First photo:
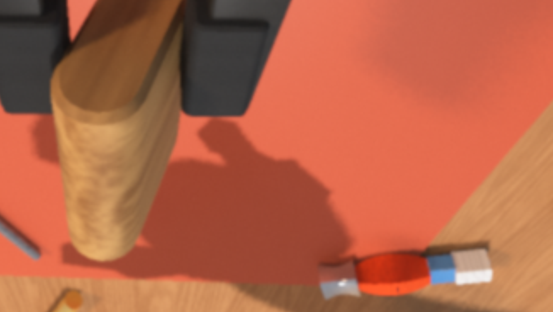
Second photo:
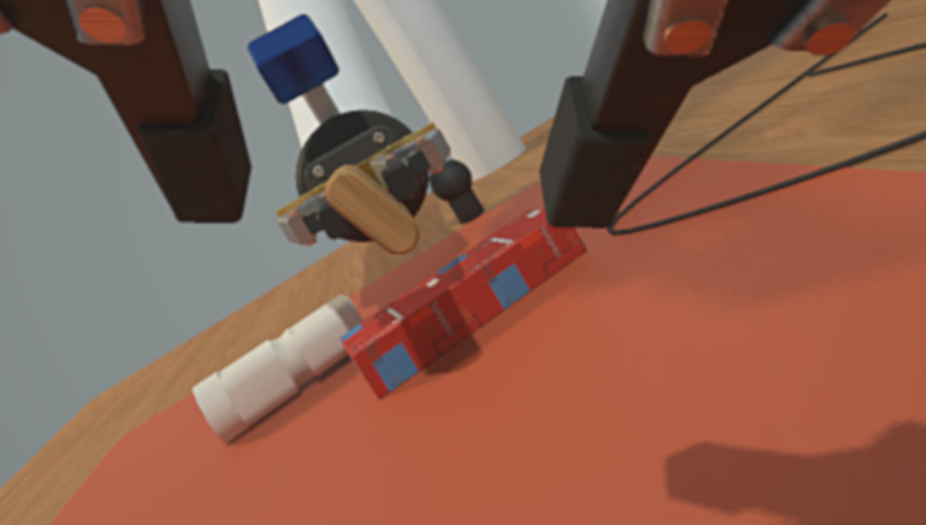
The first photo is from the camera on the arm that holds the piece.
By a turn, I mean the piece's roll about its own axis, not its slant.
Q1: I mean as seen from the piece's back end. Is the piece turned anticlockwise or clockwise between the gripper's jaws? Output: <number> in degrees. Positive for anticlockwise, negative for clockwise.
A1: -21
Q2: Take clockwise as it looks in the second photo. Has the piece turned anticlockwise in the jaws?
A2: Yes
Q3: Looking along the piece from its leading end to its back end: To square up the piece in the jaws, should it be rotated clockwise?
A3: Yes
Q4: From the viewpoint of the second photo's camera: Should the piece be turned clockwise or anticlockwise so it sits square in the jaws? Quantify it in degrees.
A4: 21° clockwise
